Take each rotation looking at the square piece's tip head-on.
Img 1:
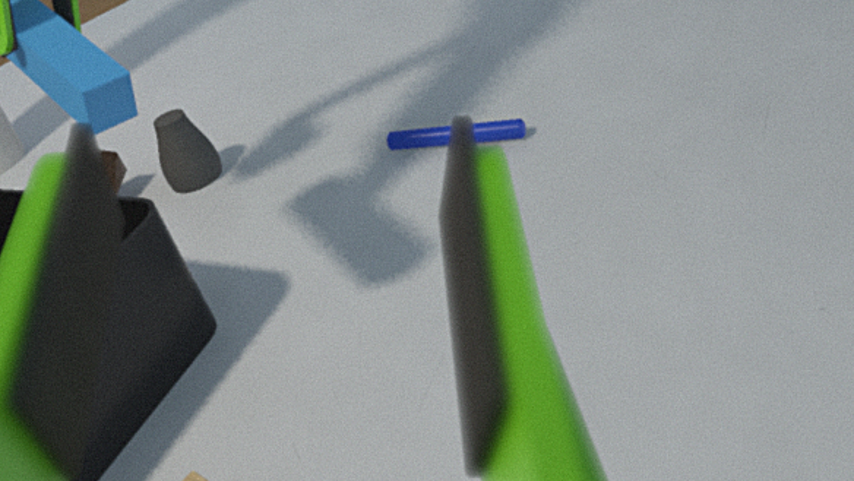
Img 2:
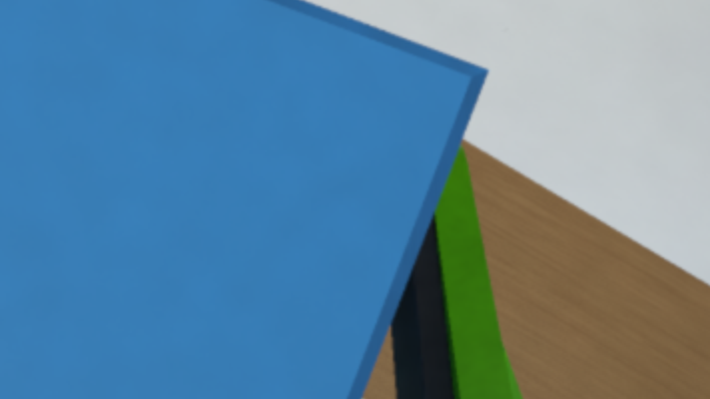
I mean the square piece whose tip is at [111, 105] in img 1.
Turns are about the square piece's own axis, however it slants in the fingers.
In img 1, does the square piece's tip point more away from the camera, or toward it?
toward
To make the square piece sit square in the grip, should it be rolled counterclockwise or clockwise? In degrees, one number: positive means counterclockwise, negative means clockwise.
-22
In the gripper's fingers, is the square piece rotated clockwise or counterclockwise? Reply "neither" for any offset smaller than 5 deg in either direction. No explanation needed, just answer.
counterclockwise
